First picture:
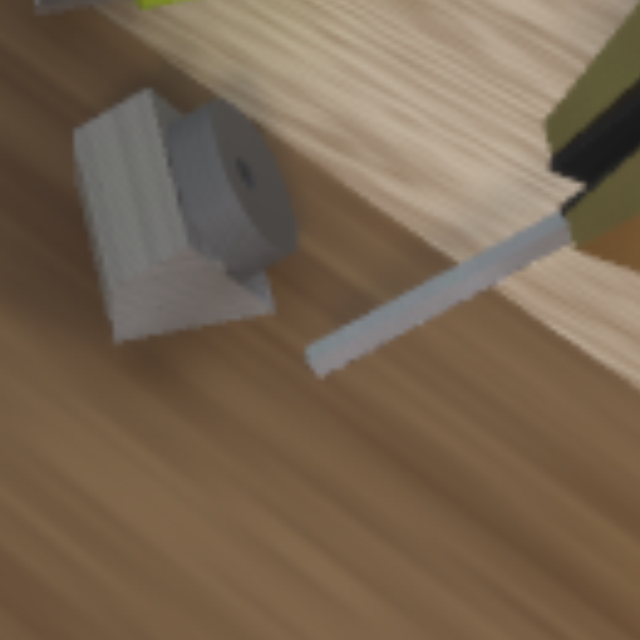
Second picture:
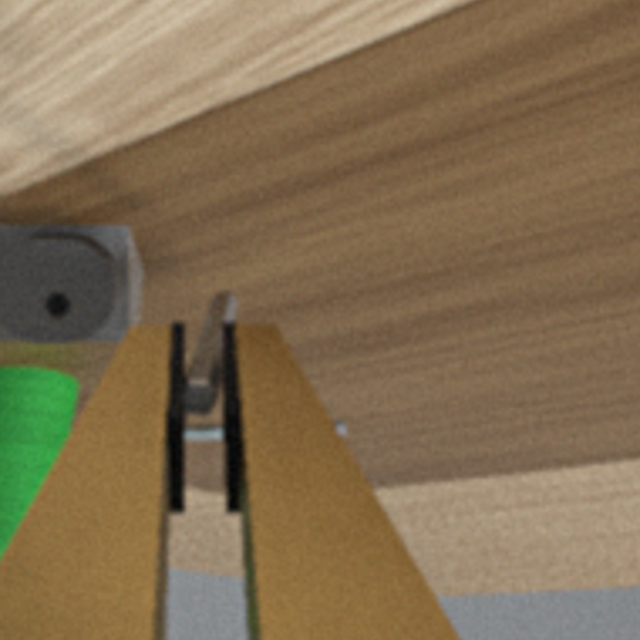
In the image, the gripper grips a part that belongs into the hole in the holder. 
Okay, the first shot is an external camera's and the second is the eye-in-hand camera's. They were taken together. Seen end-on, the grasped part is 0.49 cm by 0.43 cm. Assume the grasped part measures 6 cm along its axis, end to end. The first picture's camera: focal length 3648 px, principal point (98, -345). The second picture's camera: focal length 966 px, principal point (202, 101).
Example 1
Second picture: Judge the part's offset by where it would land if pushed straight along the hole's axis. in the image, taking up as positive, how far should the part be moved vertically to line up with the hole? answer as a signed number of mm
-1.6 mm
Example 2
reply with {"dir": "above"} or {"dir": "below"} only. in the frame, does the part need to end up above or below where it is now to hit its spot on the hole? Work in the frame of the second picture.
{"dir": "below"}
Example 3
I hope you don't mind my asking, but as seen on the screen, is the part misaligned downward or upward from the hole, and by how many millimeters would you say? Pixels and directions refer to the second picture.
Upward, 1.6 mm
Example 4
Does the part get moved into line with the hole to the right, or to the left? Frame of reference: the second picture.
left
